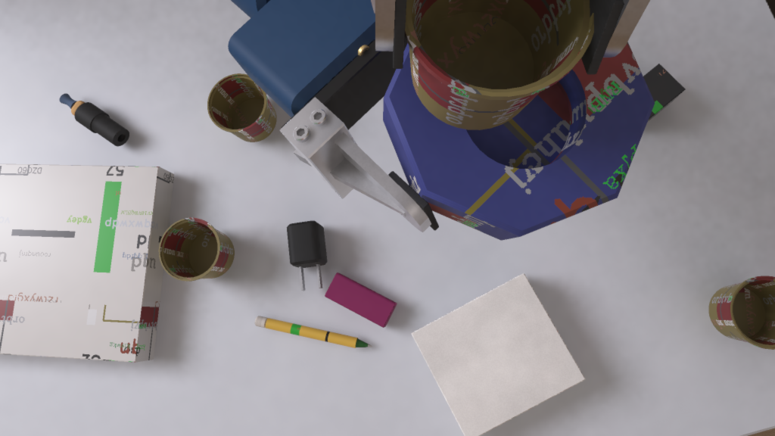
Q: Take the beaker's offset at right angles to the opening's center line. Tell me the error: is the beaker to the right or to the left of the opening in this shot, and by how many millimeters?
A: To the left, 17 millimeters
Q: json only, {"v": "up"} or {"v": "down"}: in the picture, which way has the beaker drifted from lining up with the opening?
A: {"v": "up"}
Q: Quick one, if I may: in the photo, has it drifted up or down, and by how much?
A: Up, 8 mm
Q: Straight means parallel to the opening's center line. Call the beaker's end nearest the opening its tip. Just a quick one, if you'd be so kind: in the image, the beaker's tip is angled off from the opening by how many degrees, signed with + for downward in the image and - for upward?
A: +3.3°
